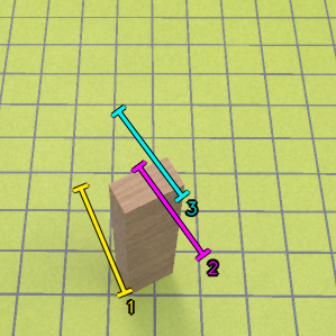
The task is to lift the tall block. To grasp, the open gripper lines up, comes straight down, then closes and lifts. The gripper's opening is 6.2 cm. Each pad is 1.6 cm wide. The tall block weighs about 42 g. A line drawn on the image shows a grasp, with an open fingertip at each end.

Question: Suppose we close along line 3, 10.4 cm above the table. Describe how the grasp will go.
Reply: A finger hits the tall block on the way in.
